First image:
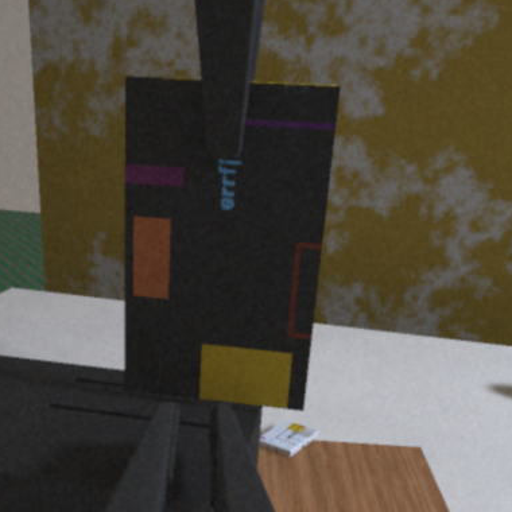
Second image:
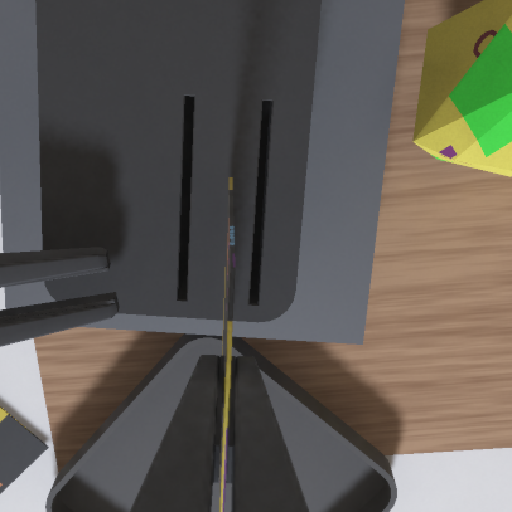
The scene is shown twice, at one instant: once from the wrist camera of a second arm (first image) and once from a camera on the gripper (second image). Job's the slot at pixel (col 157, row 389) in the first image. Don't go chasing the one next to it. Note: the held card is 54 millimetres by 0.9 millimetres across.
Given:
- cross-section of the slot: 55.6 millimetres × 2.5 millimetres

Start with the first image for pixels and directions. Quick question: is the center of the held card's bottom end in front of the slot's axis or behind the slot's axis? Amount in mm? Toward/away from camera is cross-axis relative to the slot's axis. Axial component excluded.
In front, 12 mm
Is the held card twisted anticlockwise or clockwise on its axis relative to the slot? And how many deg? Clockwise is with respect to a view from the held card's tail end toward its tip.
Anticlockwise, 1°
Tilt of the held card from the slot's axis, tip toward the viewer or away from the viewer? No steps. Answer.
Toward
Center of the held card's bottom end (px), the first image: [212, 399]
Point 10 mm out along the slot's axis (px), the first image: [157, 359]
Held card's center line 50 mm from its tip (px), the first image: [222, 228]
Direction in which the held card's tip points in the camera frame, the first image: [-0.04, 0.92, 0.40]
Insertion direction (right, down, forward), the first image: [-0.04, 0.90, 0.43]
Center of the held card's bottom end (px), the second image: [226, 275]
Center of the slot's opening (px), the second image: [260, 207]
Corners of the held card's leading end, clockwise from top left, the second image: [228, 182], [232, 182], [224, 360], [221, 360]
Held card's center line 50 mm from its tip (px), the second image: [226, 339]
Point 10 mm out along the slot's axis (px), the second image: [260, 215]
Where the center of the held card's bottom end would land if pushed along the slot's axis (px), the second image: [227, 272]
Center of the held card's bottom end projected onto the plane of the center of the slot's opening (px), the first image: [211, 407]
